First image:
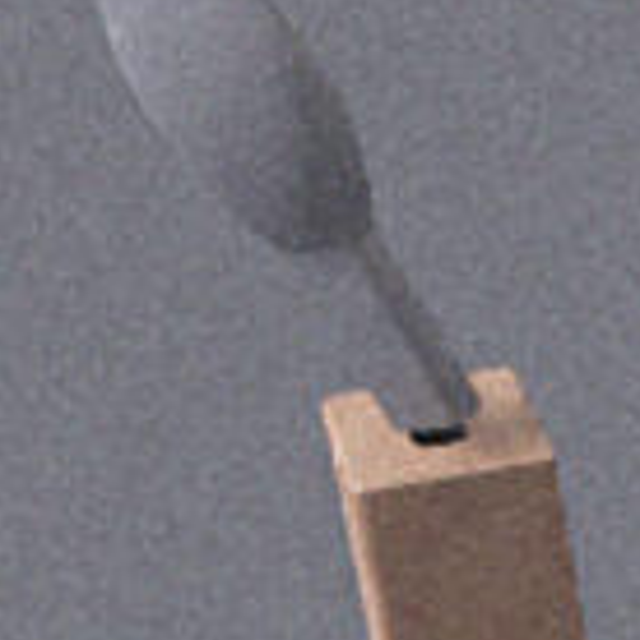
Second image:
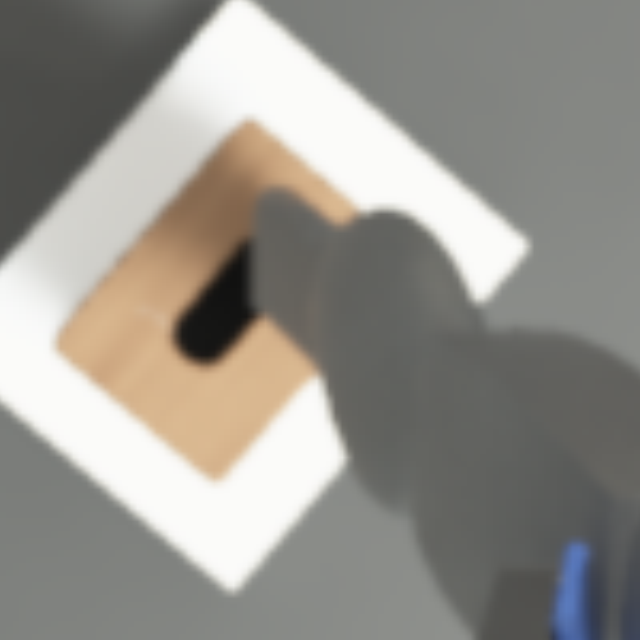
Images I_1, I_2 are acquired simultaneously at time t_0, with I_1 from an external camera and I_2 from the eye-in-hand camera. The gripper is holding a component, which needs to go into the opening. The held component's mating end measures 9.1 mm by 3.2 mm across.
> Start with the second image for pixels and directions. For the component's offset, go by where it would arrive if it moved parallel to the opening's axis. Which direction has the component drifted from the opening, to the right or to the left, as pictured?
It has drifted to the right.
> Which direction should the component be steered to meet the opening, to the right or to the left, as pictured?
It should be steered to the left.
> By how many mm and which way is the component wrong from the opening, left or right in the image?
2.8 mm right
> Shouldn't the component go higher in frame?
No
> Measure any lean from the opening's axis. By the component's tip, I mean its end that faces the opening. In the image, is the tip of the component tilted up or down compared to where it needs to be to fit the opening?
up
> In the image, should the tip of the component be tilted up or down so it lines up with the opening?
down
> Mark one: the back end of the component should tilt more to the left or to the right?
left
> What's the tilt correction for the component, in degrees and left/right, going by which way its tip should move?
14° right
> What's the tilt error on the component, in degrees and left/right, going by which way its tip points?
14° left
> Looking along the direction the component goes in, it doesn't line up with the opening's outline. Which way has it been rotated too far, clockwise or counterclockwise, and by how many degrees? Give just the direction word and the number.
counterclockwise 41
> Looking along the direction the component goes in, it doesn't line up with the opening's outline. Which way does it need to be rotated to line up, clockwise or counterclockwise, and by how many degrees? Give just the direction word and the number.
clockwise 41
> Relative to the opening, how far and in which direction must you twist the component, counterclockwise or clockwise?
Twist it 41° clockwise.
